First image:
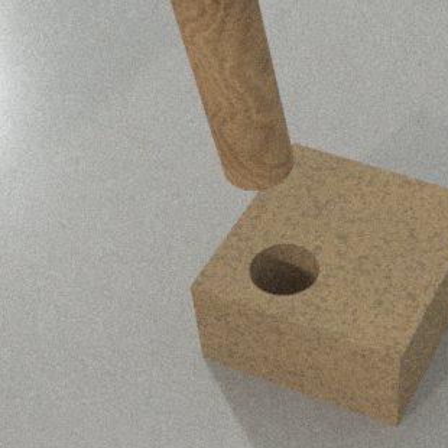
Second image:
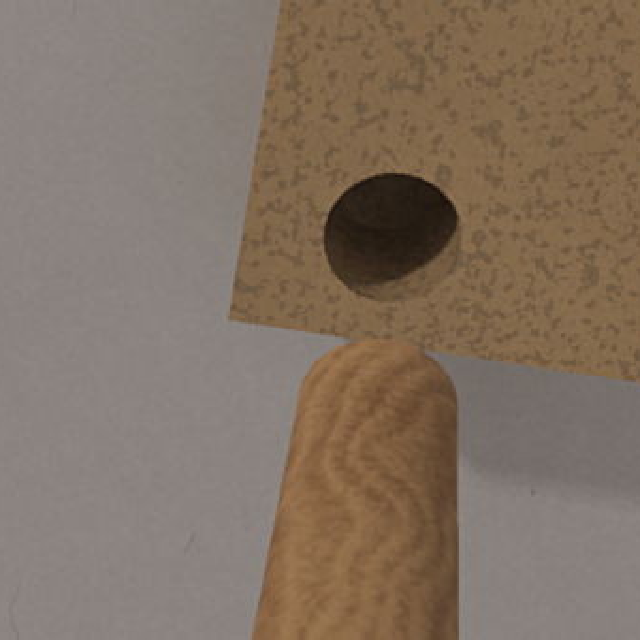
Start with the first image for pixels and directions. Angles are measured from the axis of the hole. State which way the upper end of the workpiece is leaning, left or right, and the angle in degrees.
Left, 7 degrees

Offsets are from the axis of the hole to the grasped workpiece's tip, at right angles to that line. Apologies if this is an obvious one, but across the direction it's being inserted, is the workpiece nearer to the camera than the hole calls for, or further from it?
nearer

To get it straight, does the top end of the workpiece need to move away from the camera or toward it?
Away

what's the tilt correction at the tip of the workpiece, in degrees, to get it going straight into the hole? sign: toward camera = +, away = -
+5°

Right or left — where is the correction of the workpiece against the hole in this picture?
Right

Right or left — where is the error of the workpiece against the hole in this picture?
Left
